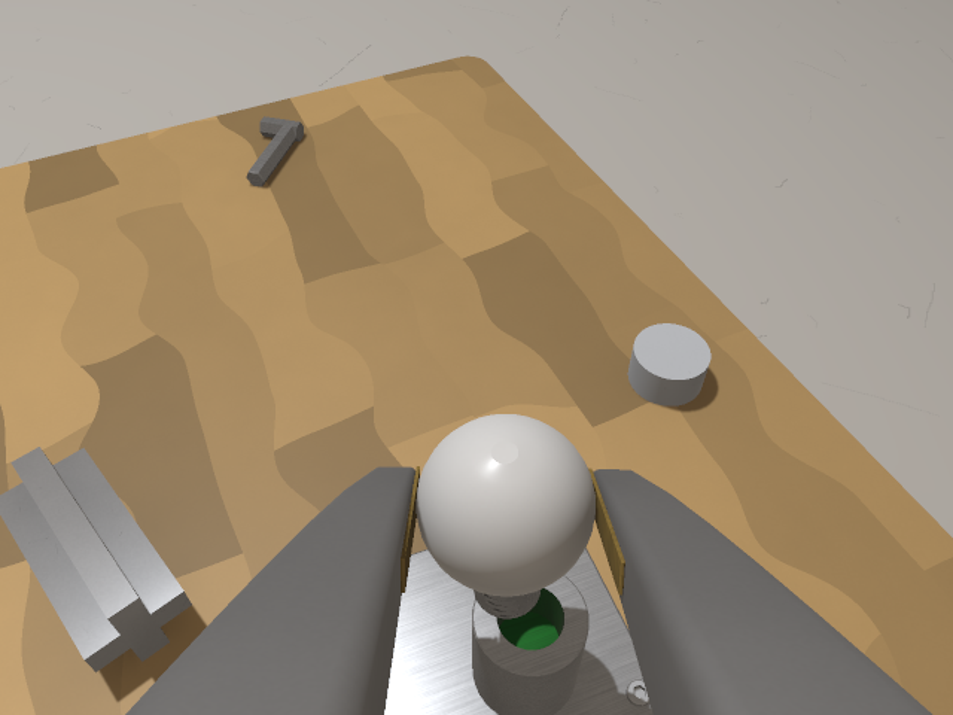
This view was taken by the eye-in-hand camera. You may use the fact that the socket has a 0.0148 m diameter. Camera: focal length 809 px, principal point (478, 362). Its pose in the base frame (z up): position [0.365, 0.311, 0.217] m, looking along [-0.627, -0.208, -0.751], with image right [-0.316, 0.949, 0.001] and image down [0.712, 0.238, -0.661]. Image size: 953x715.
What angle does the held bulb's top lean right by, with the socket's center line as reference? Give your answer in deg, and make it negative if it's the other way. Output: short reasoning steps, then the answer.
Lower end at (507, 587)
30 mm back along its center line: (505, 509)
If it were straight, that would be at (511, 508)
The difference has a component of 6.1 px left
At about 5.81 px/mm, that's 6.1 / 5.81 = 1.0 mm
Its top leans asin(1.0 / 30) = 2° that way, so its lower end points right
Answer: -2
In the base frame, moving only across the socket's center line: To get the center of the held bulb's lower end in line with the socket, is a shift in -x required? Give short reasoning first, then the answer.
Move right ≈ 5.4 mm, along [-0.20, 0.98, 0.00]
Move away from the camera ≈ 2.0 mm, along [-0.98, -0.20, 0.00]
x: 5.4 × -0.2 + 2.0 × -0.98 = -3.0 mm
Answer: yes
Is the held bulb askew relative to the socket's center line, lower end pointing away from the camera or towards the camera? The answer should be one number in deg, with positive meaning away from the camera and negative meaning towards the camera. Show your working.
Lower end at (507, 587)
30 mm back along its center line: (505, 509)
If it were straight, that would be at (511, 508)
The difference has a component of 1.0 px towards the camera
At about 5.05 px/mm, that's 1.0 / 5.05 = 0.2 mm
Its top leans asin(0.2 / 30) = 0° that way
Answer: 0
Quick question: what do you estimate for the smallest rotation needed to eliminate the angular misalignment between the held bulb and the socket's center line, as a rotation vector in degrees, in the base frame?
[-2, -1, 0]
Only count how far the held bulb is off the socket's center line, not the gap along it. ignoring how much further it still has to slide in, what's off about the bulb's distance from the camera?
it's too close
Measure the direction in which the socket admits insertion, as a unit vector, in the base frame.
[0.00, 0.00, -1.00]
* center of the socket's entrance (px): (530, 616)
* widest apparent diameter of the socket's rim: 69 px
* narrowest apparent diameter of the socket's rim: 64 px
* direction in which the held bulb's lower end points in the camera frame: [0.03, 0.66, 0.75]
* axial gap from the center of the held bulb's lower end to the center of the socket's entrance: 16.9 mm
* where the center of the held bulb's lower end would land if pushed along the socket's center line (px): (504, 622)
